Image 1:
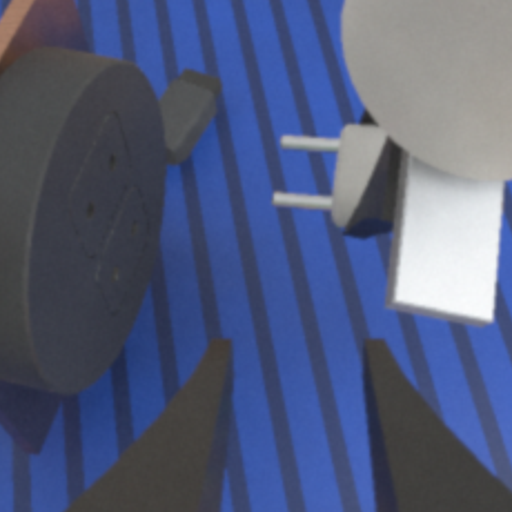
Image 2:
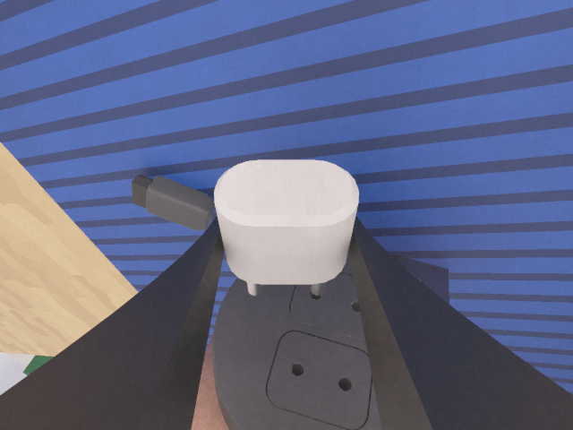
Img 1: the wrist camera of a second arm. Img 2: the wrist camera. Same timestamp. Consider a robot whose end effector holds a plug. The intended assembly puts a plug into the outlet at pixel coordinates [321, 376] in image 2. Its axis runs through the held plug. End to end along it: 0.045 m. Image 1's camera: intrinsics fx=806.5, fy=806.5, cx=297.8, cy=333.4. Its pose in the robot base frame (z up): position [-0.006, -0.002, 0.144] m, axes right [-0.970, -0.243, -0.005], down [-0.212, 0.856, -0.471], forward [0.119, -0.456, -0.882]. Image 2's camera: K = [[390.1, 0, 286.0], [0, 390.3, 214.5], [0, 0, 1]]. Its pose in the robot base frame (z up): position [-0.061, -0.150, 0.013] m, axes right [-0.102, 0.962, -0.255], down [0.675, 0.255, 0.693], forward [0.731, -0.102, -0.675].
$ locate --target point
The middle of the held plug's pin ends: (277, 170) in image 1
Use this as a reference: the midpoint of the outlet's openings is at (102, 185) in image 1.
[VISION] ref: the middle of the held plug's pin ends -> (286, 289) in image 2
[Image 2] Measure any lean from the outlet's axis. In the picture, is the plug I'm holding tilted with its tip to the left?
No
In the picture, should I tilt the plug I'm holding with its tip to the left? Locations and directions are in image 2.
Yes
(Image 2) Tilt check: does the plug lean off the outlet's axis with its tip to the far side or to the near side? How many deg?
far side, 4°
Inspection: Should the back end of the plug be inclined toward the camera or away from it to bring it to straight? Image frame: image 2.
The back end should be inclined 4° away from the camera.
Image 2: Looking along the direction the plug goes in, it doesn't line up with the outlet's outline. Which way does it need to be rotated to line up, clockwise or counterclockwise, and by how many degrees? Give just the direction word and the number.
clockwise 15
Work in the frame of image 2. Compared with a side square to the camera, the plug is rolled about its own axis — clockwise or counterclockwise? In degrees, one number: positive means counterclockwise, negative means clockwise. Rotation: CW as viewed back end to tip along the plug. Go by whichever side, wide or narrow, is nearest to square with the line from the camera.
0
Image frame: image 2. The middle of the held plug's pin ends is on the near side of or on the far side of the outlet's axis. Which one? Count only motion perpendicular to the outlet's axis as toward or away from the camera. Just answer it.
far side
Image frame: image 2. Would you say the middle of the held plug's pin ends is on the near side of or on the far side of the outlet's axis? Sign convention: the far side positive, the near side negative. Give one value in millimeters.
+1.0
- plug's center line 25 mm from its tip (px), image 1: (358, 177)
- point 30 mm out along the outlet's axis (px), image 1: (197, 205)
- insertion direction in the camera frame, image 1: [-0.97, -0.21, 0.12]
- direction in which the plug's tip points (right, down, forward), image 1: [-0.98, -0.10, 0.14]
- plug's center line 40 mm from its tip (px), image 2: (286, 201)
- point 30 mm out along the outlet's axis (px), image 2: (336, 342)
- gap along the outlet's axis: 49.2 mm
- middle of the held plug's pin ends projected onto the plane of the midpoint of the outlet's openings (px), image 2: (273, 356)
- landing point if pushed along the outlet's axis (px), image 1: (126, 141)
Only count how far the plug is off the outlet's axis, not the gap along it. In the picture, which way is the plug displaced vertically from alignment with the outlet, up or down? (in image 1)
Up
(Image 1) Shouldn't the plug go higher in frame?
No
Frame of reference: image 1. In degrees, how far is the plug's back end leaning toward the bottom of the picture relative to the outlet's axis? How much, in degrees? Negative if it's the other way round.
-6
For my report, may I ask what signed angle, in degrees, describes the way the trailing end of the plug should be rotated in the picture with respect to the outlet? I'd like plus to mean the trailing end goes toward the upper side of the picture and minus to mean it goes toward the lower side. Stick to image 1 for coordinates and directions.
-6°
